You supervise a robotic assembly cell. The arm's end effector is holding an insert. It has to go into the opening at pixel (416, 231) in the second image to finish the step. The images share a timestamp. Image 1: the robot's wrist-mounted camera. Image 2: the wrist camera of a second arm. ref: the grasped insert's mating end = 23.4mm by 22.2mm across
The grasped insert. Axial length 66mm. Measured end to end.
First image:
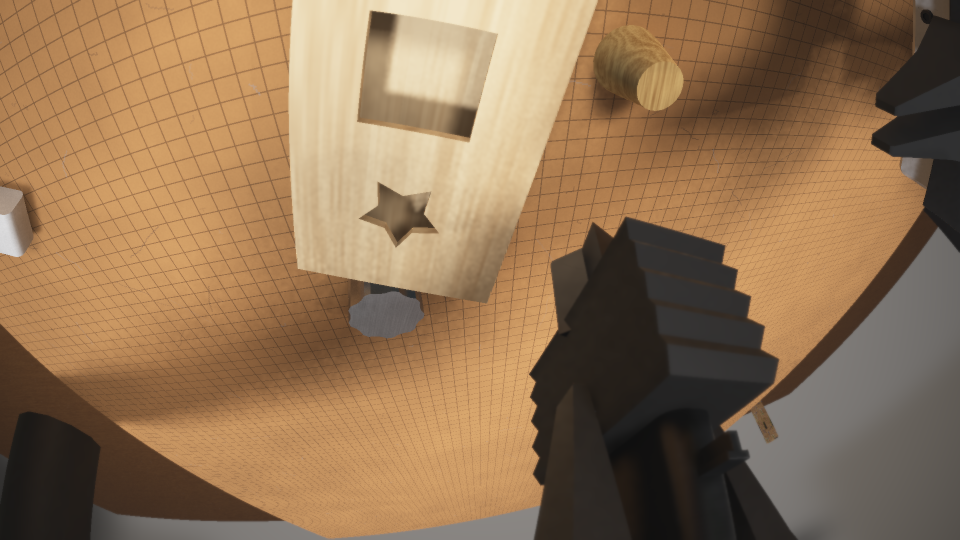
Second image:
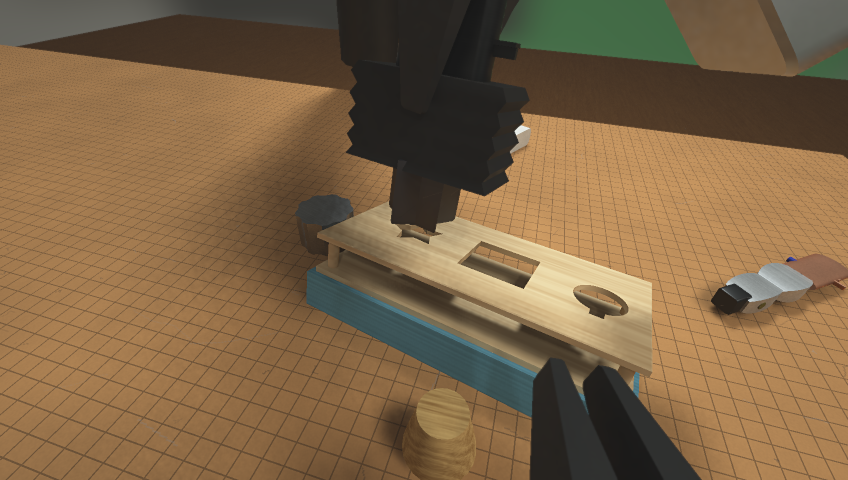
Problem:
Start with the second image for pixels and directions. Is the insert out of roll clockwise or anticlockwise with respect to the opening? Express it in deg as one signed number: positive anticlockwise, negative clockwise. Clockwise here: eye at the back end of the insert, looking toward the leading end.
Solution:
-1

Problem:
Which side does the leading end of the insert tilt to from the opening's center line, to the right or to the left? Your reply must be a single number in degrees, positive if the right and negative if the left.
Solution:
0

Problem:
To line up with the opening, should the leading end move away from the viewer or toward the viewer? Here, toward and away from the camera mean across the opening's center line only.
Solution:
away

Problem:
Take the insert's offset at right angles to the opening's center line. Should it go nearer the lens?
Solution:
No
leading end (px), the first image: (602, 259)
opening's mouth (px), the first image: (400, 215)
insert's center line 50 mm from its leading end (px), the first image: (647, 475)
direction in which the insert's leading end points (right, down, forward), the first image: [0.02, -0.70, 0.71]
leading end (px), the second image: (418, 217)
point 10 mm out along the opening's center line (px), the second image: (419, 212)
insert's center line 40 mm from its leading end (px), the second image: (438, 92)
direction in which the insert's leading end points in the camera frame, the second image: [-0.15, 0.89, 0.43]
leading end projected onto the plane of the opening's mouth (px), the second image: (407, 291)
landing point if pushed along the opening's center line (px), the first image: (583, 186)
